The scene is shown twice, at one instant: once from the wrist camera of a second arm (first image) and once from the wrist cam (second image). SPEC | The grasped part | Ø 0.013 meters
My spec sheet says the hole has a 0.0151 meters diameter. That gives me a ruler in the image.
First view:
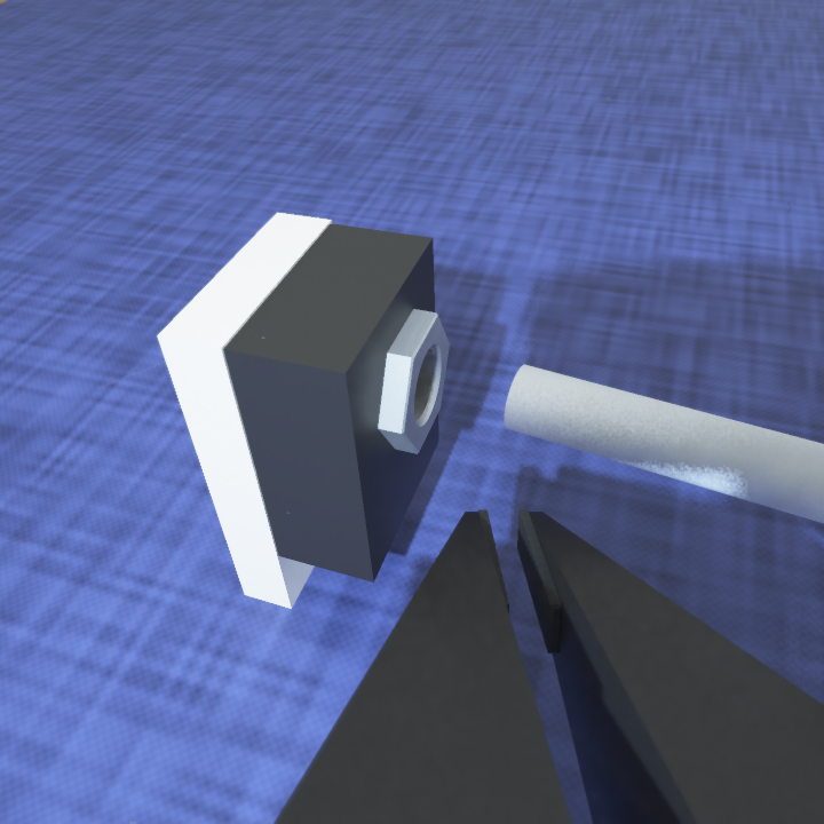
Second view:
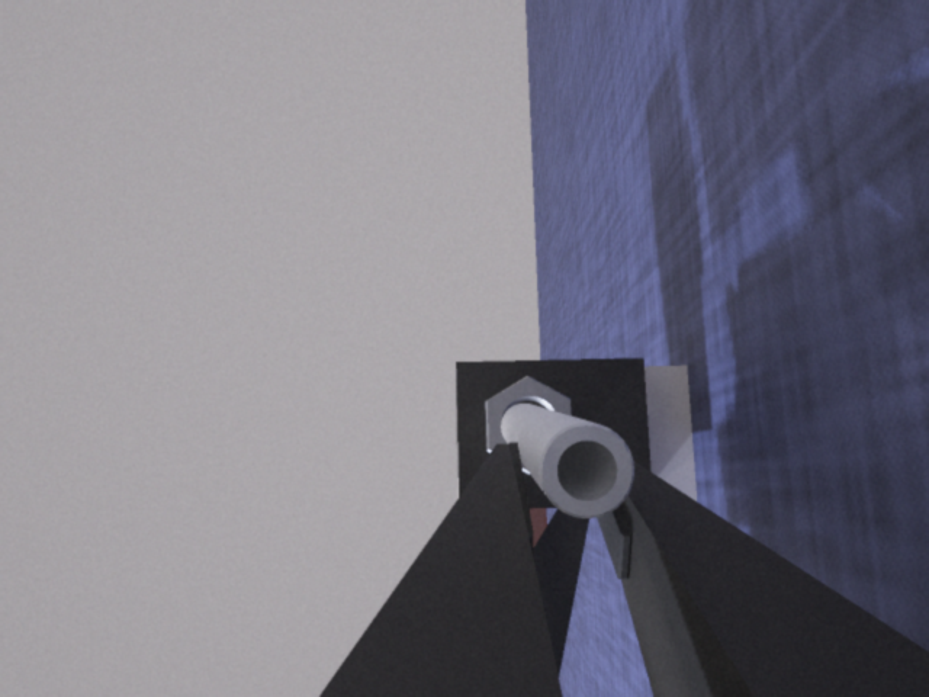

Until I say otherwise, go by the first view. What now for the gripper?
Tilt the grasped part's rear end 5° up in the image and 5° away from the camera, pivoting on its leading end. Shift the grasped part 1.2 mm down in the image and 3.5 mm away from the camera. Then guide it straight in.
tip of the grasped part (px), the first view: [516, 396]
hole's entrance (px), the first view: [428, 385]
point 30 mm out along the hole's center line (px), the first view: [572, 413]
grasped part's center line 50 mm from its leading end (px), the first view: [788, 473]
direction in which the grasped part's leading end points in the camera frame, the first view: [-0.89, -0.27, 0.36]
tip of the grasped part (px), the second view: [524, 426]
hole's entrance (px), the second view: [529, 424]
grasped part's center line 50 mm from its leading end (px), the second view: [543, 440]
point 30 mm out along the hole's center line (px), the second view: [539, 416]
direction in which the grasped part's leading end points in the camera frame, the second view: [0.00, 0.05, 1.00]
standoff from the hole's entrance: 19.0 mm
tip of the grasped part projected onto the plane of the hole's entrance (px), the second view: [519, 430]
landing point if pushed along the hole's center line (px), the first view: [425, 379]
